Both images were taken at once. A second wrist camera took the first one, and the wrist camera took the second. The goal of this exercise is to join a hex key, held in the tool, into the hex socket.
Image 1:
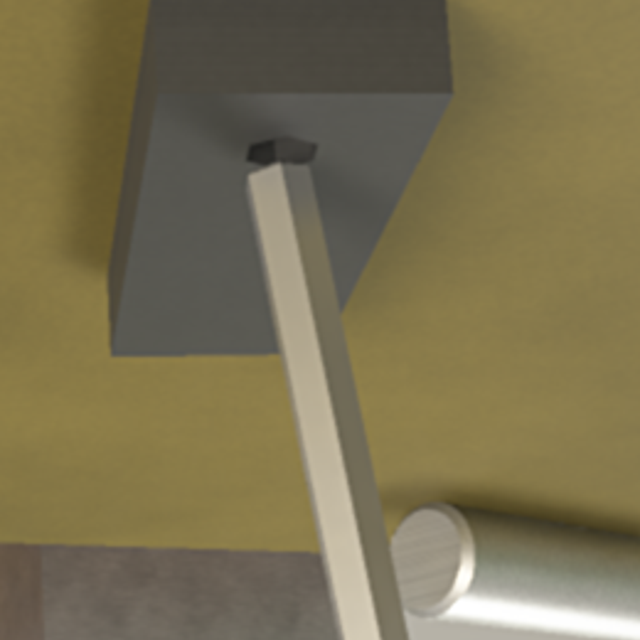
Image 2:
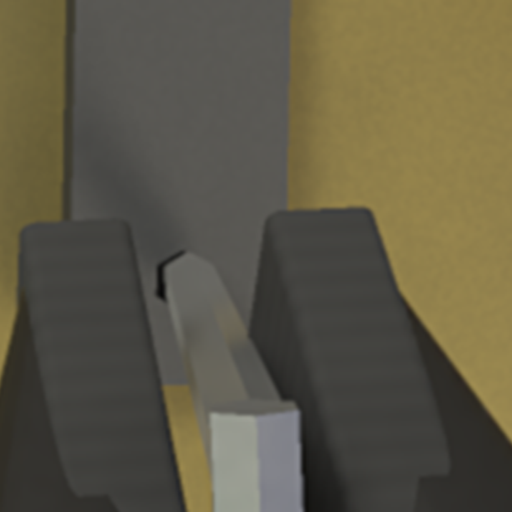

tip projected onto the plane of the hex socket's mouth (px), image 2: [186, 277]
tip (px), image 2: [189, 278]
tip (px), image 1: [276, 173]
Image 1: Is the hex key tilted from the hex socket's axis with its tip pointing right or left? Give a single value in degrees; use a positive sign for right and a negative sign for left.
-8
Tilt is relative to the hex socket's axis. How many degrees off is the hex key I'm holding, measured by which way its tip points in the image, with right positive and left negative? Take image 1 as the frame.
-8°
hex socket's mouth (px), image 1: [281, 152]
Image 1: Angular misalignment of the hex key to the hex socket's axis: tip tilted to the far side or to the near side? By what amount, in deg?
1 degree to the near side
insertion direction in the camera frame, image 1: [-0.06, -0.98, 0.18]
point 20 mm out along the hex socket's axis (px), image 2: [226, 310]
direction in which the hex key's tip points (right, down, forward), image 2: [0.06, -0.02, 1.00]
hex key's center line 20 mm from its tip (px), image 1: [334, 449]
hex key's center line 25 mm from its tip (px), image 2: [202, 315]
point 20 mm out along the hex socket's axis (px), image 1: [299, 432]
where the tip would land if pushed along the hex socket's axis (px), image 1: [275, 155]
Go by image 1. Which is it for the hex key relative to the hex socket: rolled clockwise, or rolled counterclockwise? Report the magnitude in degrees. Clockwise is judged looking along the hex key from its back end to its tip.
3 degrees counterclockwise
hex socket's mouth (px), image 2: [182, 281]
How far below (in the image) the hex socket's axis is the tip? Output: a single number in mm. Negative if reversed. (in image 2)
-0.4
